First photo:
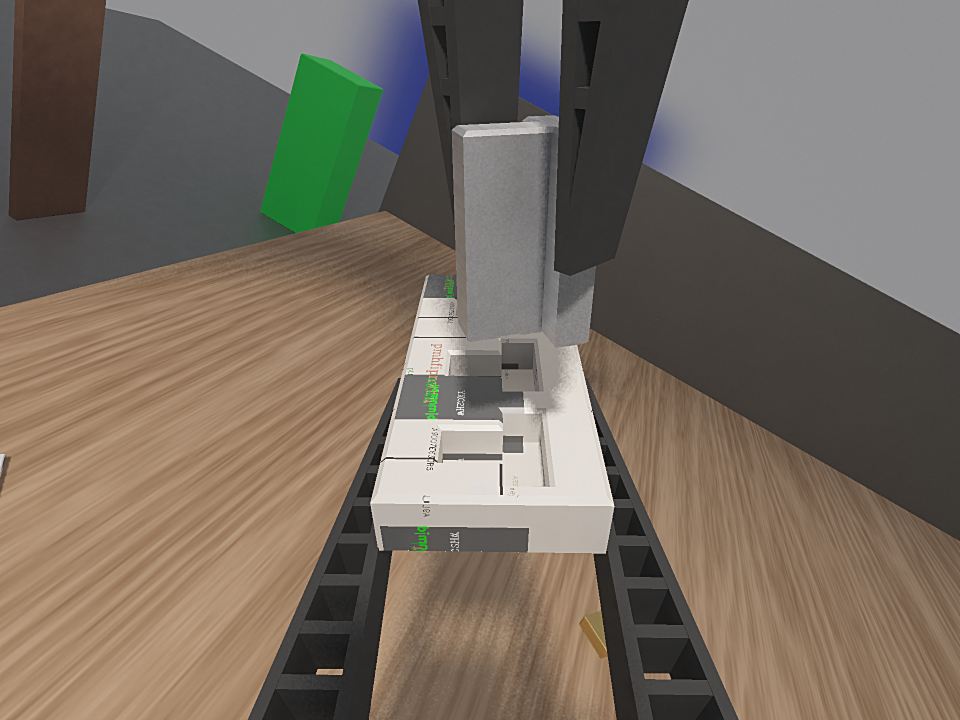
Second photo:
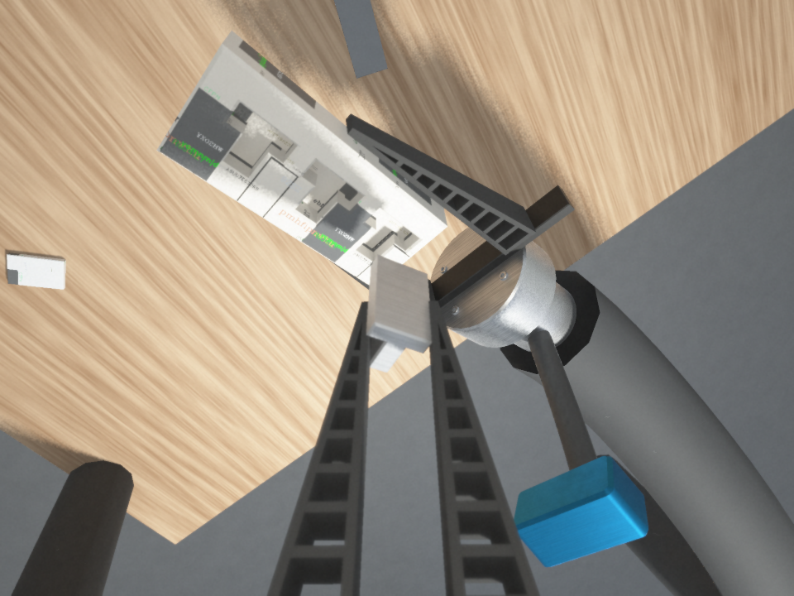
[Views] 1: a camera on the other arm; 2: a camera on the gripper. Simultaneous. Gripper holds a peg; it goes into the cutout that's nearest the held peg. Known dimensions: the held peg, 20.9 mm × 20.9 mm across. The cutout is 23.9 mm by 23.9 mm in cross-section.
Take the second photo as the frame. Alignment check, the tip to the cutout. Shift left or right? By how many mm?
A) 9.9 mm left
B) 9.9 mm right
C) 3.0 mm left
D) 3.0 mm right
C
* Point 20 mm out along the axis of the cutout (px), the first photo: [492, 369]
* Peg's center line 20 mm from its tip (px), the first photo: [517, 226]
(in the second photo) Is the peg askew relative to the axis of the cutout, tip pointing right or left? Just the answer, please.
Right
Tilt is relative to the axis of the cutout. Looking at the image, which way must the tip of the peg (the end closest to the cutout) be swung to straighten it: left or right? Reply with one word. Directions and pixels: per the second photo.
left
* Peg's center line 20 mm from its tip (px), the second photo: [390, 318]
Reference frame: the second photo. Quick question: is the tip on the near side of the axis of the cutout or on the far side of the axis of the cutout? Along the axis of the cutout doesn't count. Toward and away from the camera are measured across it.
Near side
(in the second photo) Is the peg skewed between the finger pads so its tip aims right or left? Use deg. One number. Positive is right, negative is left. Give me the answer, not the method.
0
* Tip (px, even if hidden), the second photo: [390, 281]
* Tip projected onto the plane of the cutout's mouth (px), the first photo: [511, 443]
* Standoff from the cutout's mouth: 29.9 mm
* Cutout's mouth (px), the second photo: [381, 241]
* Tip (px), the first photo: [515, 327]
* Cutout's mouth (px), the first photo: [492, 443]
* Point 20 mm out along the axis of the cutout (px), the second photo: [382, 271]
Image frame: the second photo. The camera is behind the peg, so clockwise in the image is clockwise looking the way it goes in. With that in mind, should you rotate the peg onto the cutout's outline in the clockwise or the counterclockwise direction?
Rotate it in the clockwise direction.
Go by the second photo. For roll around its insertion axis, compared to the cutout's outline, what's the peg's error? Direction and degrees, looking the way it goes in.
Counterclockwise 17°
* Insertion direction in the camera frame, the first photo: [0.01, 0.83, 0.55]
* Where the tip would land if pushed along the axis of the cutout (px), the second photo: [388, 235]
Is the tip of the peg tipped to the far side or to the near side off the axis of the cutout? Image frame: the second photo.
Far side
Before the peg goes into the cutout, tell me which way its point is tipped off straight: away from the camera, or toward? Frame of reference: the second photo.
Away
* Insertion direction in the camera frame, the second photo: [-0.04, -0.70, 0.71]
